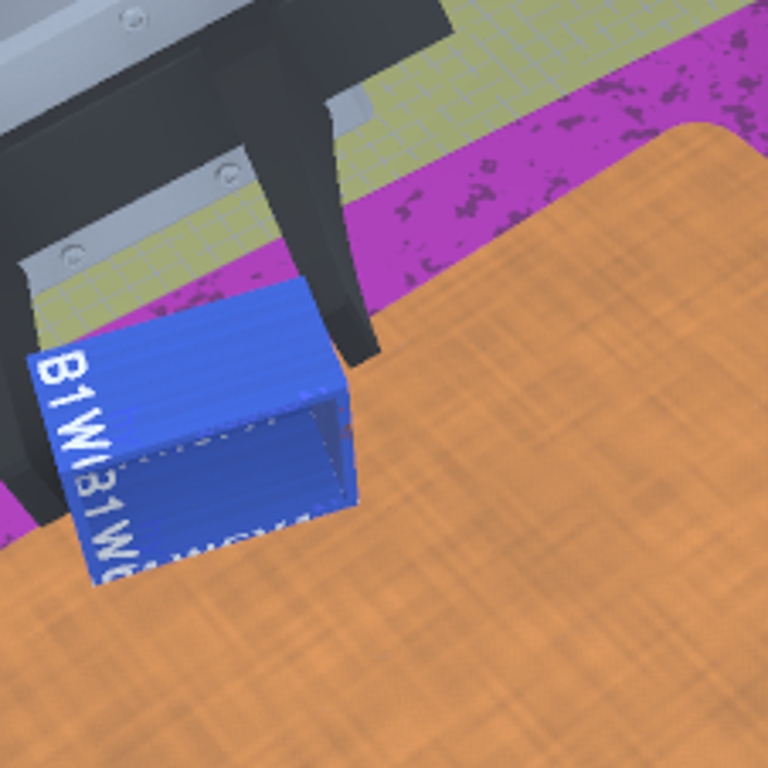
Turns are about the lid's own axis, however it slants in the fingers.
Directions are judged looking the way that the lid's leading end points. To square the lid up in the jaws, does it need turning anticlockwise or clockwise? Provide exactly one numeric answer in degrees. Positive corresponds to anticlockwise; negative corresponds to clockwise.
-16
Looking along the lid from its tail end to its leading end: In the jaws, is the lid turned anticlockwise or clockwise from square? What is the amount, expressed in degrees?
anticlockwise, 16 deg
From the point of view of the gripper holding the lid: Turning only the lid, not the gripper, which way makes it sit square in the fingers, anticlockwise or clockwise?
clockwise
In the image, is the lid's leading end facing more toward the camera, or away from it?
toward
